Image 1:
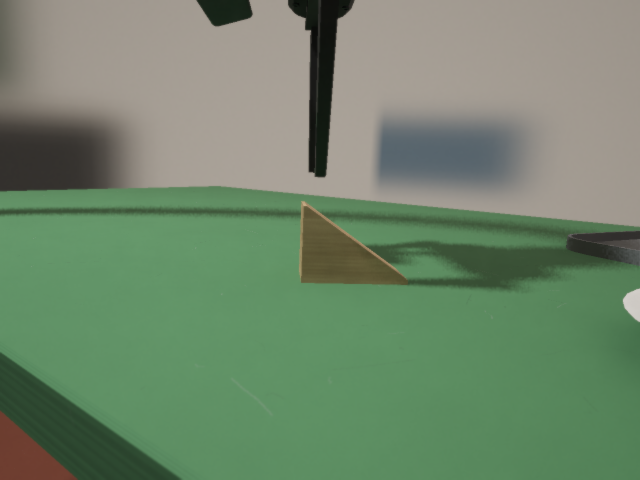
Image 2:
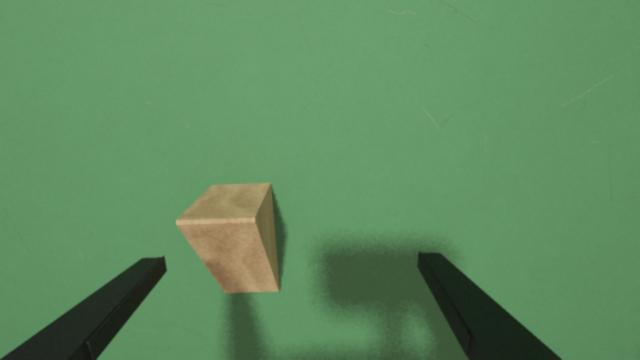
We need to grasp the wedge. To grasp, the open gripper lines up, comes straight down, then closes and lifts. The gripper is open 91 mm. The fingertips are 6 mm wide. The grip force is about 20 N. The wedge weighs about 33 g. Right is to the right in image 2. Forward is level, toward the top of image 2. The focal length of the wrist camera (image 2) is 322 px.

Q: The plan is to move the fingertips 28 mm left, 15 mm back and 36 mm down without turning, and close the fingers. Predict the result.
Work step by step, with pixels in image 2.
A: Open fingertips: (146, 250) and (335, 246)
Their height above the table: 28 mm
Way in: clear.
The fingers overlap it by 6 mm from their tips.
Width at the pads: 31 mm
Once gripped, the pads press on it head-on.
Weight: about 33 g
Center of mass: (239, 236), 0 mm horizontally from the middle of where it's gripped
The pads can hold that.
Answer: It's held firmly, and lifts cleanly.

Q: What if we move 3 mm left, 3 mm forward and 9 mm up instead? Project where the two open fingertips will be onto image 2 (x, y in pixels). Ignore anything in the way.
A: (142, 269) and (416, 264)

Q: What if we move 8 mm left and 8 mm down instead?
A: (154, 251) and (390, 247)

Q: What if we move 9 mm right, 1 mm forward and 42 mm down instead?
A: (223, 213) and (410, 210)

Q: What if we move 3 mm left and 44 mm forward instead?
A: (136, 143) and (419, 139)
